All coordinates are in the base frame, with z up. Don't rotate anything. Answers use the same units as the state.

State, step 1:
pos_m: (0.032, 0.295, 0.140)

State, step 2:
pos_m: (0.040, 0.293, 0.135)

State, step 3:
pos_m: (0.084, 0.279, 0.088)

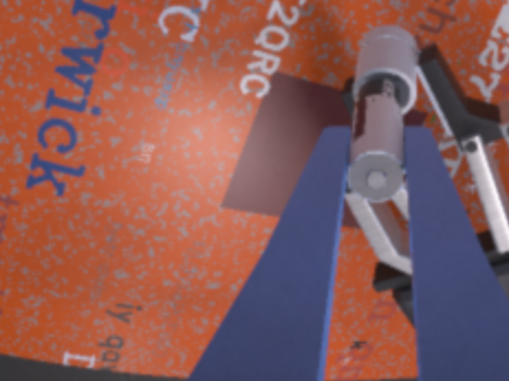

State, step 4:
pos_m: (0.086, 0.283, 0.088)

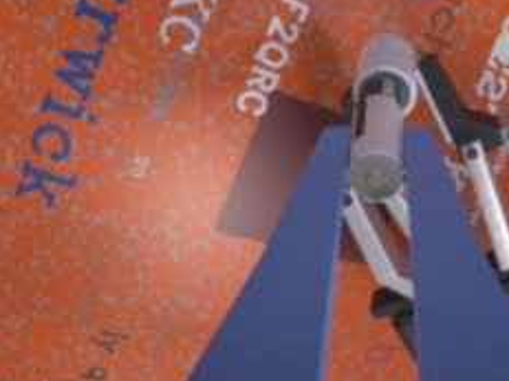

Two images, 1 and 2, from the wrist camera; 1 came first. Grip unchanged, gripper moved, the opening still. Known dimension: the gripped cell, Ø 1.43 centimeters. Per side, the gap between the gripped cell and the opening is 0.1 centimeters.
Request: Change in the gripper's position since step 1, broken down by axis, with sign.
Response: (0.054, -0.012, -0.052)

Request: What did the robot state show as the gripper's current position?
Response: (0.086, 0.283, 0.088)
